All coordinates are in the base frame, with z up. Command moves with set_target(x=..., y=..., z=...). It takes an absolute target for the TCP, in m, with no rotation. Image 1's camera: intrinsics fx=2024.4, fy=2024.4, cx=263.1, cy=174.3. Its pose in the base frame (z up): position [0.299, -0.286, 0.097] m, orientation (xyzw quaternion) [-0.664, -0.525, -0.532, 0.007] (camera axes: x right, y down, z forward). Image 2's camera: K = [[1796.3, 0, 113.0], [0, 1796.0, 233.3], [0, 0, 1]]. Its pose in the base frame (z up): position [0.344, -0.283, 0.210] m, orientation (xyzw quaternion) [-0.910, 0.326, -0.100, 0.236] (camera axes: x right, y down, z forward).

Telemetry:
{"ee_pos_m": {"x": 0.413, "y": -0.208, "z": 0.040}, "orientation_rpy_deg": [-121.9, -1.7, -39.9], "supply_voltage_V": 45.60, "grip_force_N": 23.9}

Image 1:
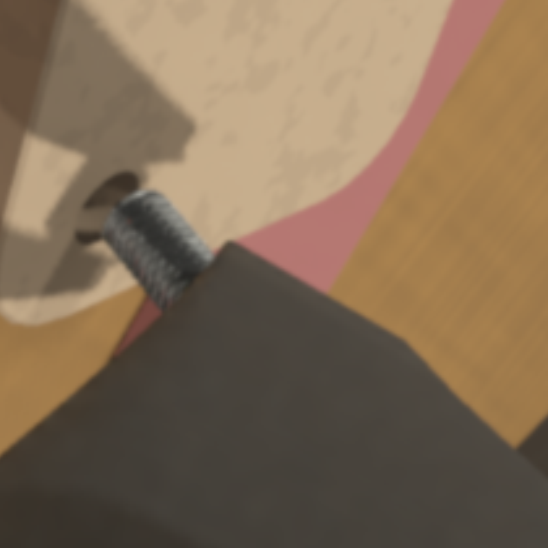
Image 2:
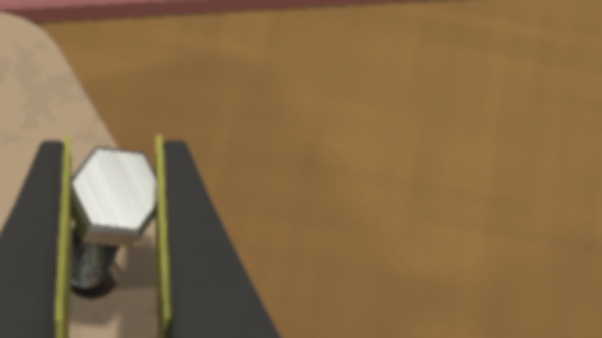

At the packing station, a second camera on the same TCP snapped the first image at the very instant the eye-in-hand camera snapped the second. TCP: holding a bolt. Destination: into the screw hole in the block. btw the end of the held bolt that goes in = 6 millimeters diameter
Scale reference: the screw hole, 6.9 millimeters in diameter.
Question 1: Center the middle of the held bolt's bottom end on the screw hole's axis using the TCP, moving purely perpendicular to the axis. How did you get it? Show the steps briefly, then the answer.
Now at {"x": 0.413, "y": -0.208, "z": 0.040}
Move by {"x": 0.001, "y": 0.000, "z": 0.000}
x: 0.413 + 0.001 = 0.414
y: -0.208 + 0.000 = -0.208
z: 0.040 + 0.000 = 0.040
Answer: set_target(x=0.414, y=-0.208, z=0.040)
